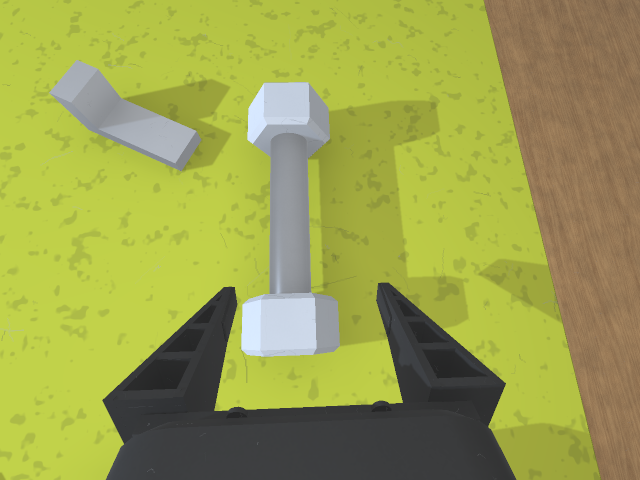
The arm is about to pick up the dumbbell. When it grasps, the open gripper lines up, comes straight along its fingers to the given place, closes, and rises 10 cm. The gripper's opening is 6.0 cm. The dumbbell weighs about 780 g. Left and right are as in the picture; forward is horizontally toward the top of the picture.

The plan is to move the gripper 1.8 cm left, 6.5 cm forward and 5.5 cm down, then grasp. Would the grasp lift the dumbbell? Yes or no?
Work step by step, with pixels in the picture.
Open fingertips: (232, 202) and (326, 201)
Their height above the table: 1.8 cm
Way in: clear.
The fingers overlap it by 2.9 cm from their tips.
Width at the pads: 2.3 cm
Once gripped, the pads press on it head-on.
Weight: about 780 g
Center of mass: (289, 215)
The pads can hold that.
Answer: Yes

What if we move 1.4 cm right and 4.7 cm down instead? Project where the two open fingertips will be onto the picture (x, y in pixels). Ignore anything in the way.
(279, 305) and (385, 302)

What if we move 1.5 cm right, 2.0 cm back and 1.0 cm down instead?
(272, 344) and (408, 340)

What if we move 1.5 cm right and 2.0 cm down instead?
(275, 300) and (398, 296)

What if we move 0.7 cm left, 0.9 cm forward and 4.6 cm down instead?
(241, 288) and (347, 285)

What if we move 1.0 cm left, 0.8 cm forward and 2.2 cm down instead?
(227, 284) and (348, 281)

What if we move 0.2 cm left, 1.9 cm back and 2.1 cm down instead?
(237, 340) and (364, 336)

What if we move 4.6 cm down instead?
(253, 305) and (360, 301)
